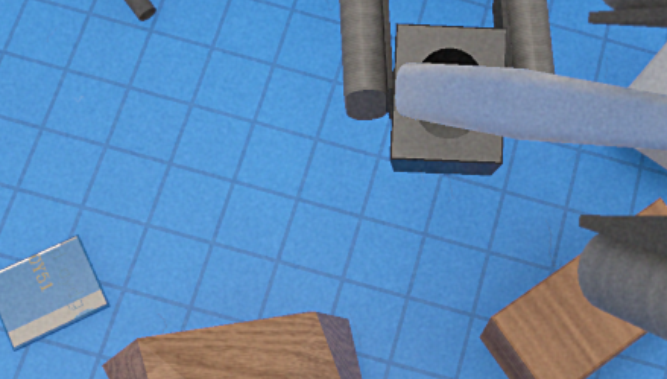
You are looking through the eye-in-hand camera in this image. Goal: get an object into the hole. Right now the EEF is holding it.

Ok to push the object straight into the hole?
No. Tilt the object's tail end 17° left and 8° up in the image, pivoting on its leading end. Move the object 8.3 mm right. Then guide it straight in.
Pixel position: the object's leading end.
[403, 89]
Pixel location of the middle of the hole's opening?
[449, 93]
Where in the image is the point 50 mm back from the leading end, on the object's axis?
[503, 101]
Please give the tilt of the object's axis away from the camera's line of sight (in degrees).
16°
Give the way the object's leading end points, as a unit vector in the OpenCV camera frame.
[-0.32, -0.02, 0.95]
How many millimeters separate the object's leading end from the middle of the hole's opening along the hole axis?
Hard to tell when looking along the axis: roughly 13 to 39 mm. A side view would help.
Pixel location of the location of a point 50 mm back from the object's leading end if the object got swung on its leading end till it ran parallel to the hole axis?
[399, 46]
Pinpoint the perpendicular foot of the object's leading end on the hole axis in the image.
[451, 80]
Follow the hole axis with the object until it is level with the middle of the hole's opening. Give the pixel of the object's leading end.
[404, 101]
